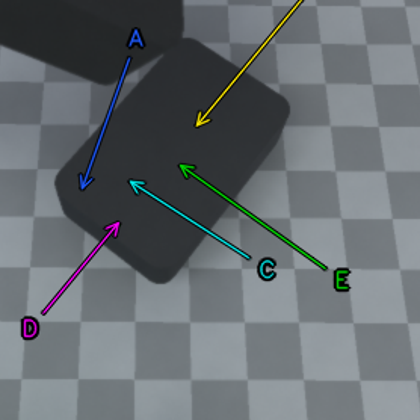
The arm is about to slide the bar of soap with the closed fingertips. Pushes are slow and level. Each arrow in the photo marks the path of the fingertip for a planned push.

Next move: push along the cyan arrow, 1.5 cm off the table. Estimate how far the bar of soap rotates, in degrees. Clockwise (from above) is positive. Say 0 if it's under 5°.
35

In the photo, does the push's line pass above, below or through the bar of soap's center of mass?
Below it

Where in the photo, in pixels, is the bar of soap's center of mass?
(174, 157)

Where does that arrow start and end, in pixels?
From (249, 257) to (130, 181)
